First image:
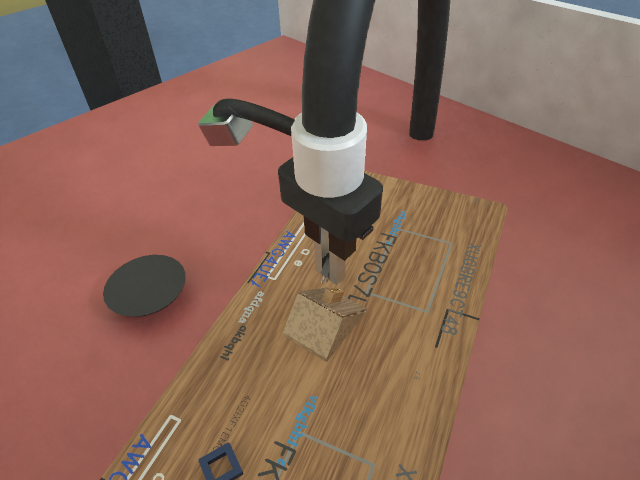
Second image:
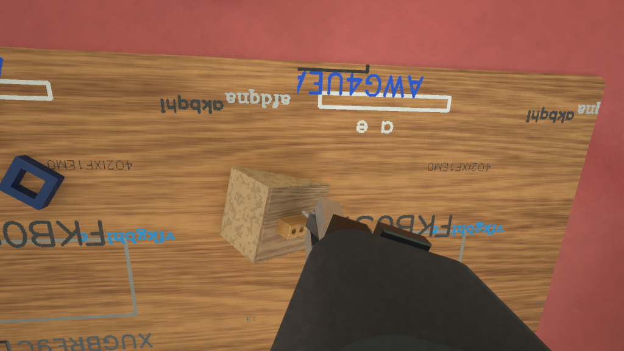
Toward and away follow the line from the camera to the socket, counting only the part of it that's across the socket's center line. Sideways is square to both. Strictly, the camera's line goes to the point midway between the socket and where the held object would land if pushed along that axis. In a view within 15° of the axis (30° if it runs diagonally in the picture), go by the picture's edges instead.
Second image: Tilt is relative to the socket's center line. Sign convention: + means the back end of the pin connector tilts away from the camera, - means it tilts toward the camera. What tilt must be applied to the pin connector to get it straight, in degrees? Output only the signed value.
+4.9
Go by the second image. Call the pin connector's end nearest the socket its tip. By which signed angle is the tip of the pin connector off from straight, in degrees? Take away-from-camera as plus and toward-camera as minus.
+4.9°
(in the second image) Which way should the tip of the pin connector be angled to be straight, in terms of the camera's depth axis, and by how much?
Toward the camera, 4.9°
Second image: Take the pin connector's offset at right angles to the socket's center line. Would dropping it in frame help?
Yes
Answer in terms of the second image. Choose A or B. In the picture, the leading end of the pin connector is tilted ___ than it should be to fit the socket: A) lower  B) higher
B
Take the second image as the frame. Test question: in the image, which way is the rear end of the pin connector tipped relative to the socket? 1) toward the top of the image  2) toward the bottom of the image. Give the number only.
2
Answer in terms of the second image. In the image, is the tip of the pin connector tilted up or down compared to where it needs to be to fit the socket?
up
